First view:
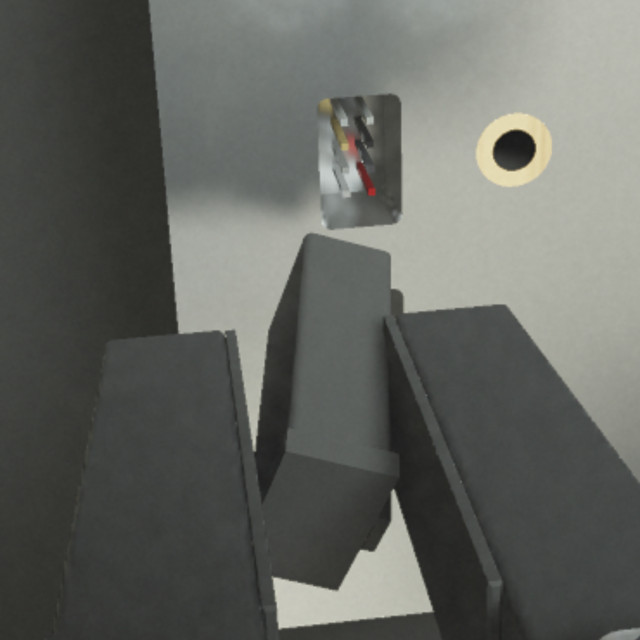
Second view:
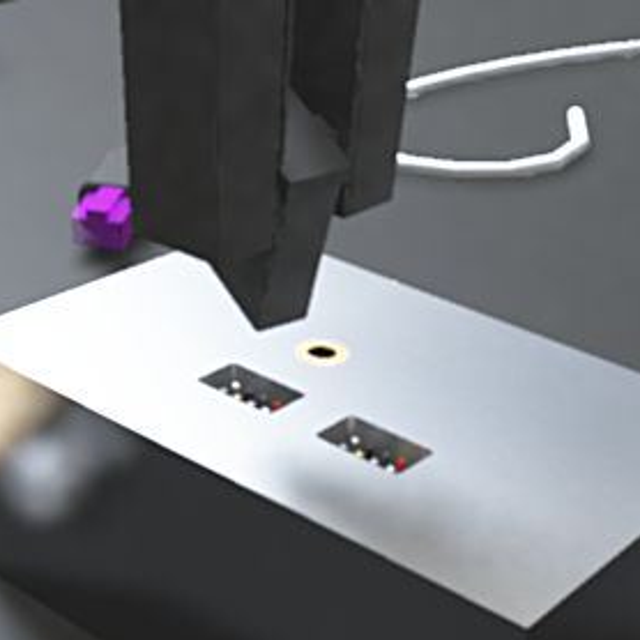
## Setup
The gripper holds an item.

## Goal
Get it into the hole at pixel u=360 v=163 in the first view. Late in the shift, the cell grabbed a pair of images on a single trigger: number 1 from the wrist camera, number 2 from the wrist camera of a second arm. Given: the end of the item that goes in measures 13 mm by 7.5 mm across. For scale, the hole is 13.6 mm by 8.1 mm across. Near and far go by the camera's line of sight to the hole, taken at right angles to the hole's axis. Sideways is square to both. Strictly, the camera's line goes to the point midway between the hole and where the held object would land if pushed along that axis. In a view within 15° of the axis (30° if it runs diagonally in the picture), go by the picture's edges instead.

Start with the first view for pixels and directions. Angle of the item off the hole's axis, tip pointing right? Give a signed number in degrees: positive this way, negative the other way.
16
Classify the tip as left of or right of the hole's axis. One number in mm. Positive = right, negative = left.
-7.1
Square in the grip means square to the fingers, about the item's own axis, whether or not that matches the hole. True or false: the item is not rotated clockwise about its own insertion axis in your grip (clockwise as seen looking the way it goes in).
False
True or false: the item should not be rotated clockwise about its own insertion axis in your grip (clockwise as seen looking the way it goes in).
True
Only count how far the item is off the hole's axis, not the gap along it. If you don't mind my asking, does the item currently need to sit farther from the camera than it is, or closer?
closer
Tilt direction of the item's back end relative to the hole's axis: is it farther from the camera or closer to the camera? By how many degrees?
14 degrees farther
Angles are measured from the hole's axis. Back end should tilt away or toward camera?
toward
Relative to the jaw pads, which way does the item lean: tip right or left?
right
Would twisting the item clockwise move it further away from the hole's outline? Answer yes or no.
Yes
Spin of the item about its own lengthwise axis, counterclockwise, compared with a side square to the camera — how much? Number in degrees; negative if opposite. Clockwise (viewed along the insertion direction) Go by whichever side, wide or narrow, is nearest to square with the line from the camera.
-14
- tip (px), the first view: (327, 293)
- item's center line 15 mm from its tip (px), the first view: (319, 430)
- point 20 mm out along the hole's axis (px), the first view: (400, 246)
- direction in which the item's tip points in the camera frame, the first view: [0.08, -0.63, 0.77]
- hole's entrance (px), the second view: (250, 387)
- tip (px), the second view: (256, 291)
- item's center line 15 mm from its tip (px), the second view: (276, 195)
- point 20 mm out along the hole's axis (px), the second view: (257, 245)
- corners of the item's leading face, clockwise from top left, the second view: (205, 263), (257, 249), (309, 319), (255, 335)
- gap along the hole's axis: 17.2 mm
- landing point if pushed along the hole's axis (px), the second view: (250, 415)
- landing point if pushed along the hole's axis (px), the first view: (303, 216)
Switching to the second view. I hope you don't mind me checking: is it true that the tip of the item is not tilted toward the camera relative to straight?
Yes
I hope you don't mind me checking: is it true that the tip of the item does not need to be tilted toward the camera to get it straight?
No
